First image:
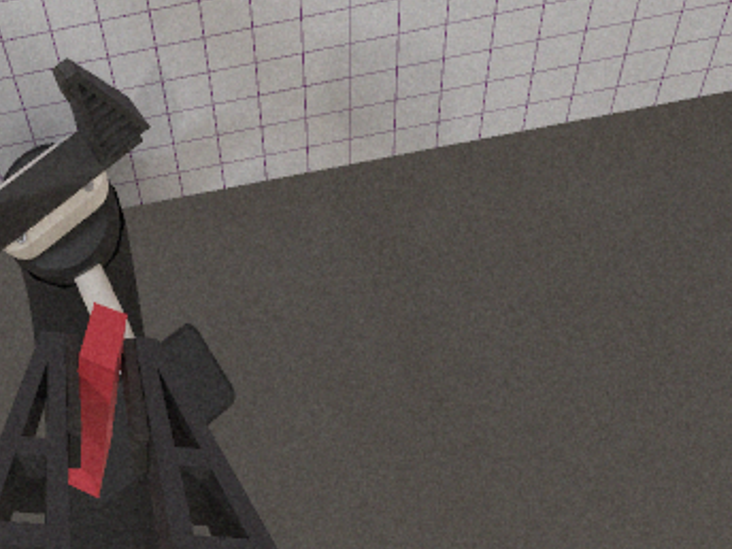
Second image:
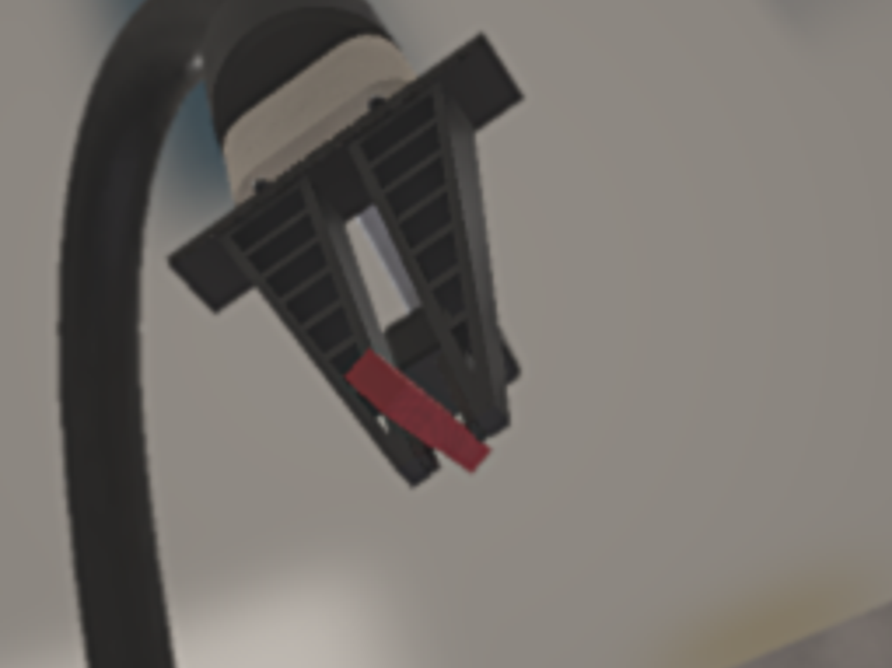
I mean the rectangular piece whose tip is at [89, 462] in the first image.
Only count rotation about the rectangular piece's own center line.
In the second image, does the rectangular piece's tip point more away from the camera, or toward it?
toward
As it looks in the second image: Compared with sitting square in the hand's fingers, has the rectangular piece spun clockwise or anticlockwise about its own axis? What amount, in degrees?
17 degrees anticlockwise
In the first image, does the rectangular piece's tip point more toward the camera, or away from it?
away
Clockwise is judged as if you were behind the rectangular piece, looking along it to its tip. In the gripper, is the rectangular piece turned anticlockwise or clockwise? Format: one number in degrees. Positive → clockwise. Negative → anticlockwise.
17
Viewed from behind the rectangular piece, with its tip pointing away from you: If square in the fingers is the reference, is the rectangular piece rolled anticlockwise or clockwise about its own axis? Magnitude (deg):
17 degrees clockwise
